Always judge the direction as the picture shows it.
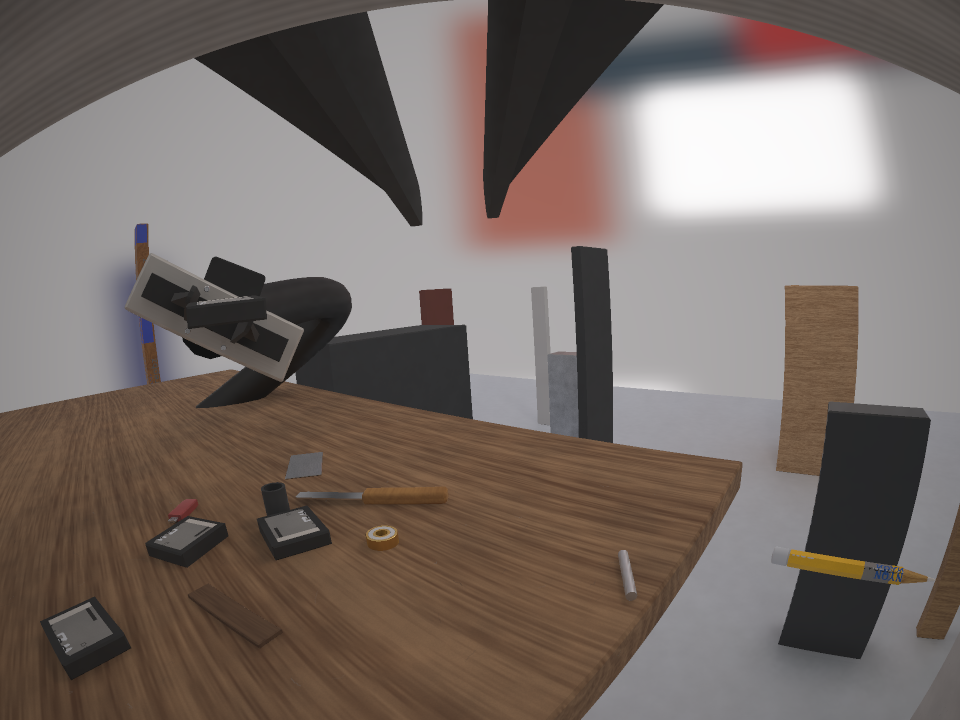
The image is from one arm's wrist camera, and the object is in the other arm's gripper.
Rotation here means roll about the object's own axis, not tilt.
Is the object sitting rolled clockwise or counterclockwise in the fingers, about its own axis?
counterclockwise
